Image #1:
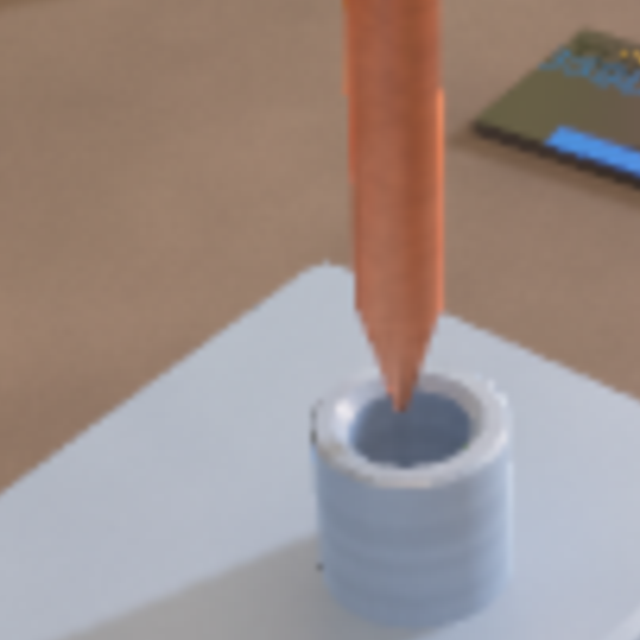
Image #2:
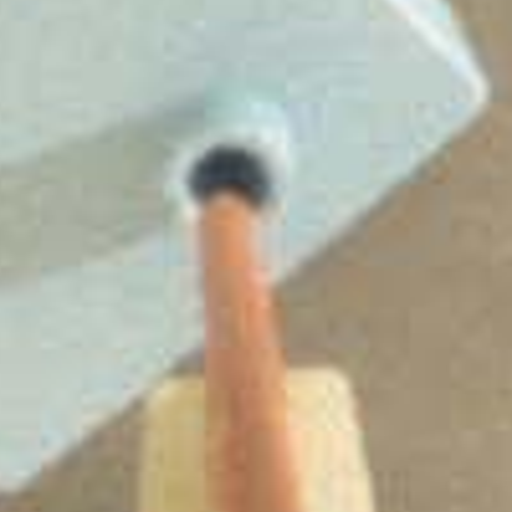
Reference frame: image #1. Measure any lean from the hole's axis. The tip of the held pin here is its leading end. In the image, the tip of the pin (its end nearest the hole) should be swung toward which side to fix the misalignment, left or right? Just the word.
right
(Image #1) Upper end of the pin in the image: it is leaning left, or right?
right
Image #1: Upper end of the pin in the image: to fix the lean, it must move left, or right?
left
